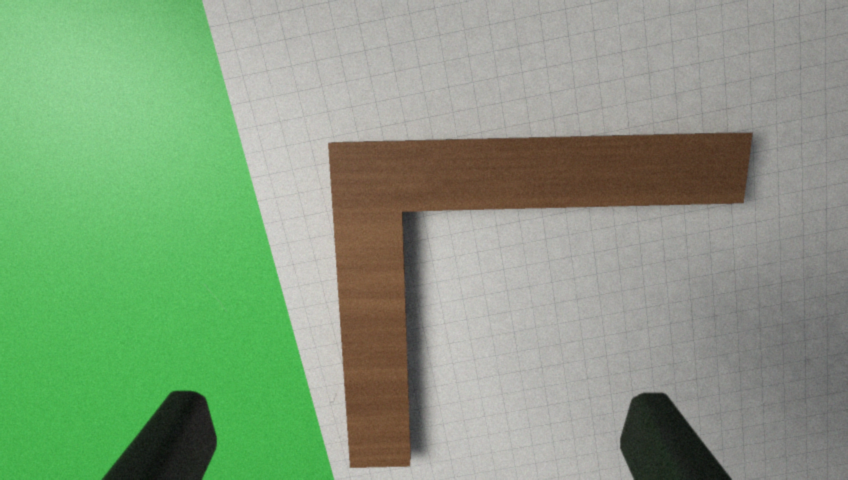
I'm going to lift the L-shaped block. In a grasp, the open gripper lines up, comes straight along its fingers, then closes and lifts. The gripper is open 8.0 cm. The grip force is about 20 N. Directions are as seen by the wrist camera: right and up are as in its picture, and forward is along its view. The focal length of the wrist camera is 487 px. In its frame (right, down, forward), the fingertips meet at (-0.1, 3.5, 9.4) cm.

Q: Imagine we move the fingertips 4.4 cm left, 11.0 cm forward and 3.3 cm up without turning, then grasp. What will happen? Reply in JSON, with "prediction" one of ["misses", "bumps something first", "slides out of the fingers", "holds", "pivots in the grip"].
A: {"prediction": "holds"}
